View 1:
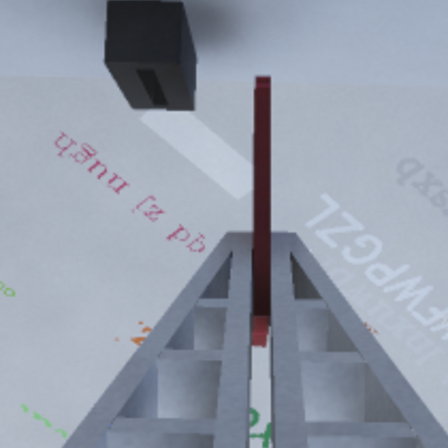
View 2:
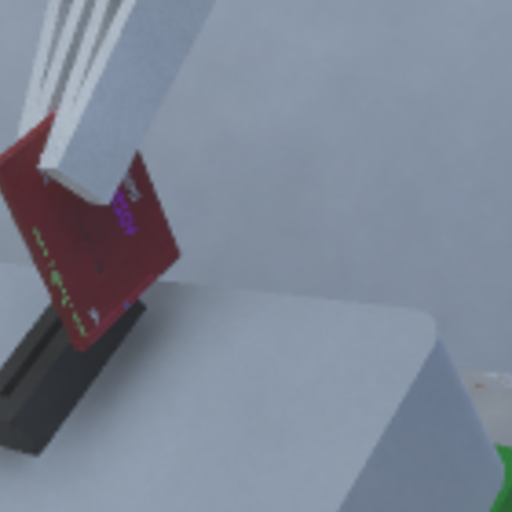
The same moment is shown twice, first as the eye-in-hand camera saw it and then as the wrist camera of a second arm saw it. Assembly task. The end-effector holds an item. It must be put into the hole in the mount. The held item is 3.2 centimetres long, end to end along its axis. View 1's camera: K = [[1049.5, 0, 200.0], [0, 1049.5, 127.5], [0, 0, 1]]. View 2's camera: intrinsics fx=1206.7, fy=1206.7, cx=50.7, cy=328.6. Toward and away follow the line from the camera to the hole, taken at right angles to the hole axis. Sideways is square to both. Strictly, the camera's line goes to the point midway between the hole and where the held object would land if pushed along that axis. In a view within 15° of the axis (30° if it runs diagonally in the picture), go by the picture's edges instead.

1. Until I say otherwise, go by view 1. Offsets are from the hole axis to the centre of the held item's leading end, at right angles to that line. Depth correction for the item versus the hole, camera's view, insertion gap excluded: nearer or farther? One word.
farther
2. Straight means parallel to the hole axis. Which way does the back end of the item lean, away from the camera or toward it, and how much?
Toward the camera, 10 degrees.
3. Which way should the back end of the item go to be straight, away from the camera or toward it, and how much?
Away from the camera, 10 degrees.
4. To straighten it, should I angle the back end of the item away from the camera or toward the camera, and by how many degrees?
Away from the camera, 10 degrees
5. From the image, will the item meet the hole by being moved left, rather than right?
Yes
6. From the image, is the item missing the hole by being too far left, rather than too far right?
No
